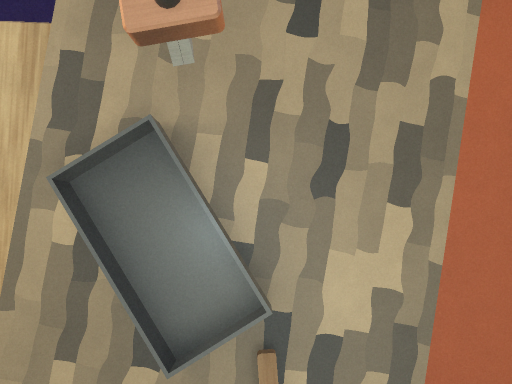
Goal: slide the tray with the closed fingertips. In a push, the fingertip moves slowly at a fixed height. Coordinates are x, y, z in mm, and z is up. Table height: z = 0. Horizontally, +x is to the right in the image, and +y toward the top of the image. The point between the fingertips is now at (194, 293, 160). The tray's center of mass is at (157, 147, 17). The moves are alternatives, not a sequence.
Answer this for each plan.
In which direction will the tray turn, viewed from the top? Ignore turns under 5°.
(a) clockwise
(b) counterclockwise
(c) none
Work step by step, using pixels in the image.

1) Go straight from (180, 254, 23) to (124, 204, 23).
Center of mass: (164, 243)
Path: (187, 135) to (131, 185)
Looking along the push, its line passes 65 mm right of the center of mass.
Pushing on the right turns it counterclockwise.
Answer: b

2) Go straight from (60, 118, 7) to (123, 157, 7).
Center of mass: (164, 243)
Path: (70, 271) to (133, 232)
Looking along the push, its line passes 26 mm left of the center of mass.
Pushing on the left turns it clockwise.
Answer: a
